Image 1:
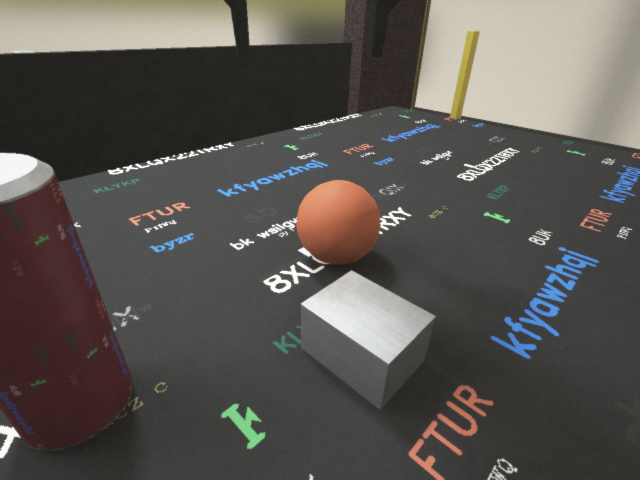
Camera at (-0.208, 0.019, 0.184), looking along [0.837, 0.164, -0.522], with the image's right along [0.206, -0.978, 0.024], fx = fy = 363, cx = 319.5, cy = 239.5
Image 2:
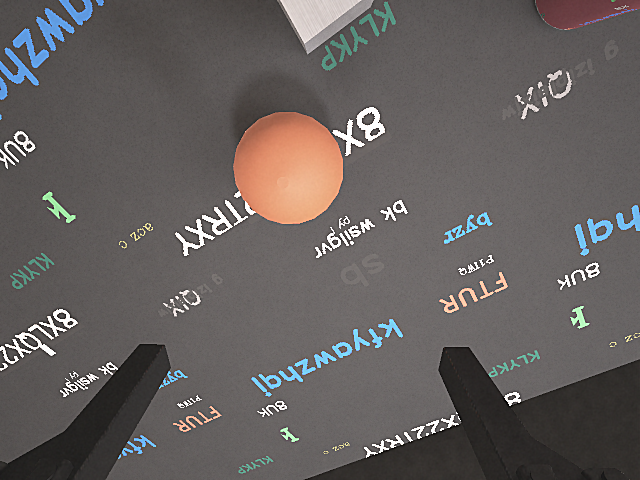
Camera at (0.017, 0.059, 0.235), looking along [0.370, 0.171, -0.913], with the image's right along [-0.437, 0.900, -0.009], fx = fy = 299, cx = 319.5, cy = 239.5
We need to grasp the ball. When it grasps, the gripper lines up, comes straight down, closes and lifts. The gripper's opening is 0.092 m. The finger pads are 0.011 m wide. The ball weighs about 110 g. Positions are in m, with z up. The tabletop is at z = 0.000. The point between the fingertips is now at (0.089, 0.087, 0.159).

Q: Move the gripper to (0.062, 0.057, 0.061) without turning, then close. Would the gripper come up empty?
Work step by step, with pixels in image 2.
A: Open fingertips: (208, 180) and (364, 181)
Their height above the table: 0.061 m
Way in: clear.
The fingers overlap it by 0.011 m from their tips.
They meet a corner or a slope.
That's too steep for friction to hold.
Answer: Yes.

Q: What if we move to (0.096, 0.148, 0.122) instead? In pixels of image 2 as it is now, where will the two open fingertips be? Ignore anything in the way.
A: (321, 349) and (508, 351)

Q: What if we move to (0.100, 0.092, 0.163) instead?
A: (168, 390) and (437, 392)
